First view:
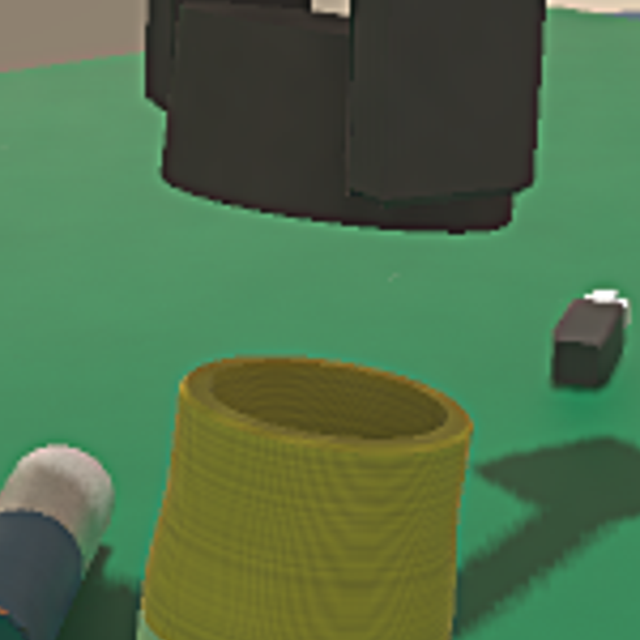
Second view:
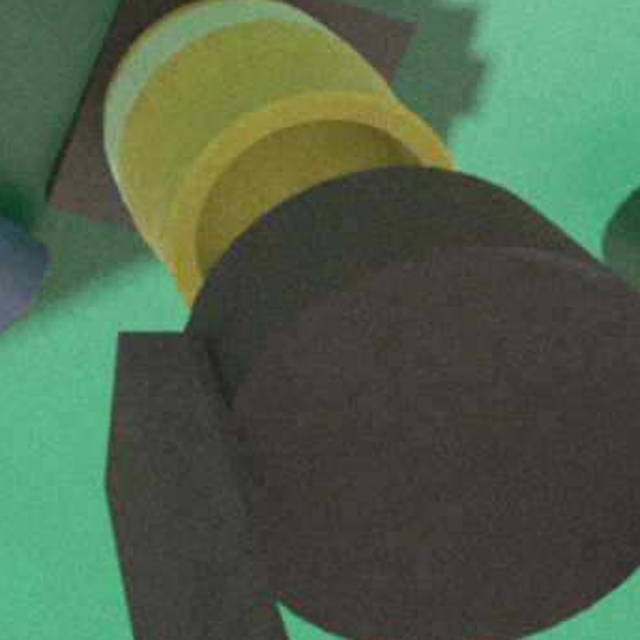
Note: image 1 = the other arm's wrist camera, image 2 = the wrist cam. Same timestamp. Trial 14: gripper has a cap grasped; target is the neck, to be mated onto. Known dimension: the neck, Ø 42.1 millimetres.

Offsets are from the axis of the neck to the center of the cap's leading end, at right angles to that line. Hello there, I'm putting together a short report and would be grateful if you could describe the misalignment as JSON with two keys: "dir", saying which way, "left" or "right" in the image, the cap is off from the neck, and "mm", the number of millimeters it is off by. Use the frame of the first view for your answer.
{"dir": "left", "mm": 2.9}

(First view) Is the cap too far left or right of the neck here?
left

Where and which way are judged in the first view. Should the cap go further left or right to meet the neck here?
right

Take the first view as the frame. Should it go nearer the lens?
No

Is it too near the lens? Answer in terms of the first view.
Yes

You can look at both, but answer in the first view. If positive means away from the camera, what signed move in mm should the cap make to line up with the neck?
+1.1 mm

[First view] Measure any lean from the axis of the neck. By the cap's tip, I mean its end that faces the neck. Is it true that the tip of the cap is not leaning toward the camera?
No
